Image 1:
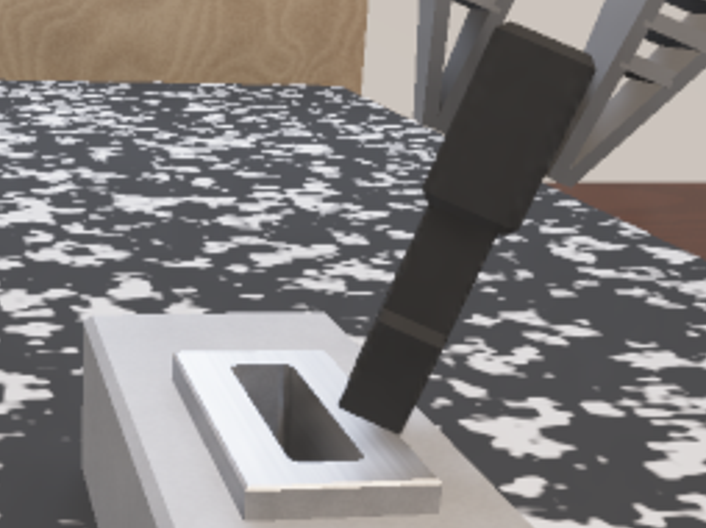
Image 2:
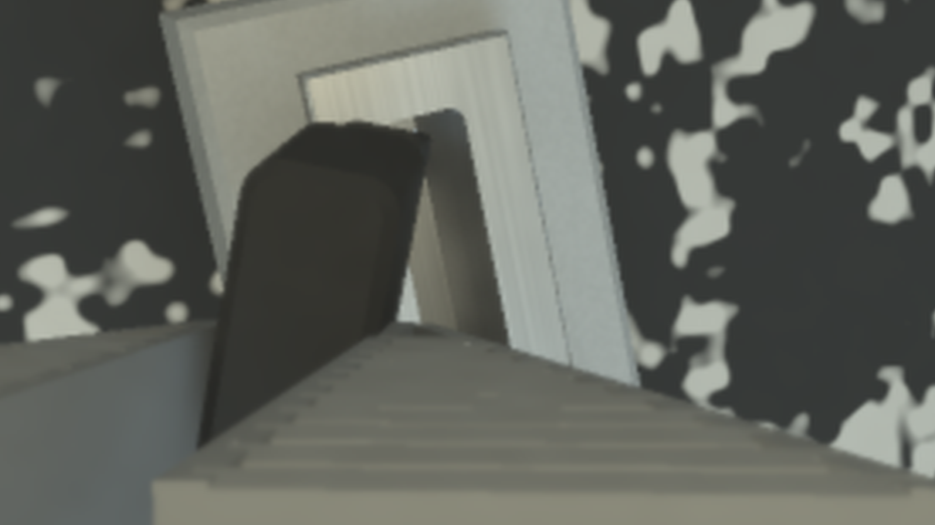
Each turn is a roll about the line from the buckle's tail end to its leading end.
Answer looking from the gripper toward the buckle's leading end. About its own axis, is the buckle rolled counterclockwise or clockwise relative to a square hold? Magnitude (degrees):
Clockwise, 10.9°
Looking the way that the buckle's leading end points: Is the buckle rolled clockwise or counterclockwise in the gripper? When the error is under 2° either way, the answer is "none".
Clockwise
